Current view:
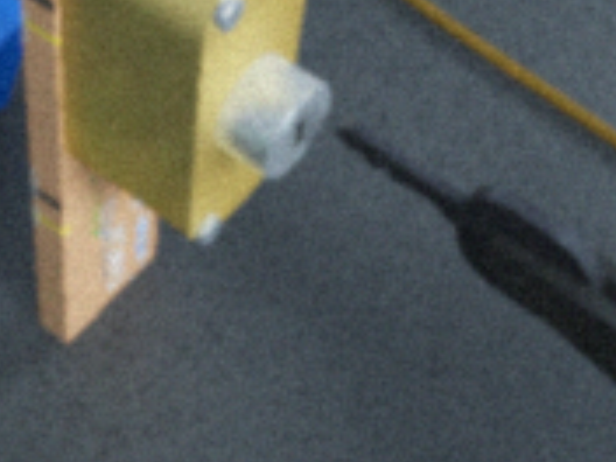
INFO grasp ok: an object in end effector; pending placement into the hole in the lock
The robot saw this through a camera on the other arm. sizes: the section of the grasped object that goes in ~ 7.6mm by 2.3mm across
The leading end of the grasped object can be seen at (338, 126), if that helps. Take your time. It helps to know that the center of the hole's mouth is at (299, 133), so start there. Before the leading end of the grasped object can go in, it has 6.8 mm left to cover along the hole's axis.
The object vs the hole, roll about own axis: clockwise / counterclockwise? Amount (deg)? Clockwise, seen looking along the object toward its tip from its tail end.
Unclear from this view: somewhere between 17° clockwise and 23° counterclockwise. A closer look or another angle would help.

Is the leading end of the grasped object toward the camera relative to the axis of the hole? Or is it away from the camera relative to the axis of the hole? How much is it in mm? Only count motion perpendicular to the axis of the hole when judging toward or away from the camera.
Unclear from this view: probably between 5.0 mm toward and 5.0 mm away. A closer look or another angle would help.

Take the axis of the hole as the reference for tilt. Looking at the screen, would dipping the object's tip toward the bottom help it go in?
Yes

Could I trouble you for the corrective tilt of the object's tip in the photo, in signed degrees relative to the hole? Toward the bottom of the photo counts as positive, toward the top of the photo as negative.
+3°

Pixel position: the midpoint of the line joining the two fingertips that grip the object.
(499, 239)

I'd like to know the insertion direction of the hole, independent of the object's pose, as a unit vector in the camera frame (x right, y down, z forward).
[-0.78, -0.53, 0.35]

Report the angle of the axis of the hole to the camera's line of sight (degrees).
73°

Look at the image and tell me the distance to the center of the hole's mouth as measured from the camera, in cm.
31.1 cm

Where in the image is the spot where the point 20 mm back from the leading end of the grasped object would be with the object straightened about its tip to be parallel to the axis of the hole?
(429, 183)

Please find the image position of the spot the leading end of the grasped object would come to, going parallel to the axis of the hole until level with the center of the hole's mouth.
(308, 108)
